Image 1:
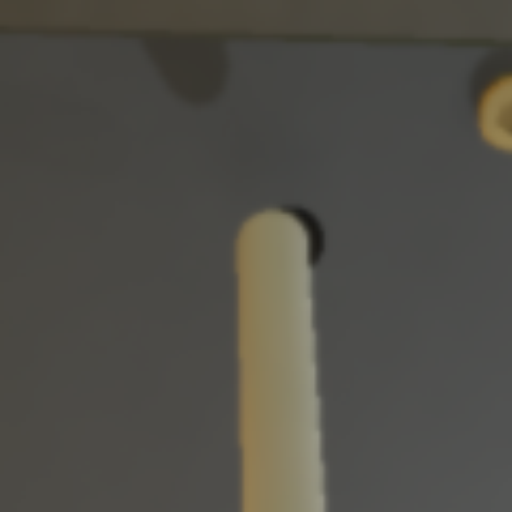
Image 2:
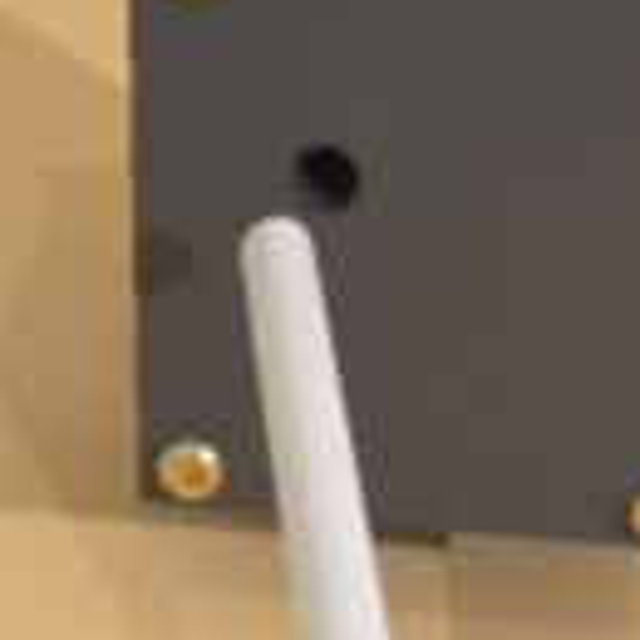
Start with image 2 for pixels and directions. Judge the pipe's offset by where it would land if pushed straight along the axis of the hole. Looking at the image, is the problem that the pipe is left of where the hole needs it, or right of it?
It's left of it.

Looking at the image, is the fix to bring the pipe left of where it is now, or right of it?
The fix is to bring it right.

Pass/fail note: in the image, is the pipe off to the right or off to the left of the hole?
Off to the left

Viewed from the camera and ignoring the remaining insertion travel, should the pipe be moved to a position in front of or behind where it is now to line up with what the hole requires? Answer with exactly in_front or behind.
in_front

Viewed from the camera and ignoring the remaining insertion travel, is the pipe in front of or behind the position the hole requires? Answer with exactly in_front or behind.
behind

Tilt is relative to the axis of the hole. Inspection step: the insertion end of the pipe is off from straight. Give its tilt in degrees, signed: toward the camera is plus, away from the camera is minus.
-3°

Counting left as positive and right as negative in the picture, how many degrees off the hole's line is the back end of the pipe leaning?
-11°
